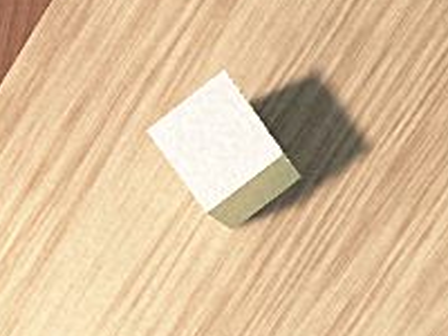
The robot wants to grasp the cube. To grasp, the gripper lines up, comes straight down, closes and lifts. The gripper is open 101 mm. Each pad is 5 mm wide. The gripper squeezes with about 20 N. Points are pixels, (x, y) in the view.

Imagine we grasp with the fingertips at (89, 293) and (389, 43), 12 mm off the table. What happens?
It's held firmly, and lifts cleanly.
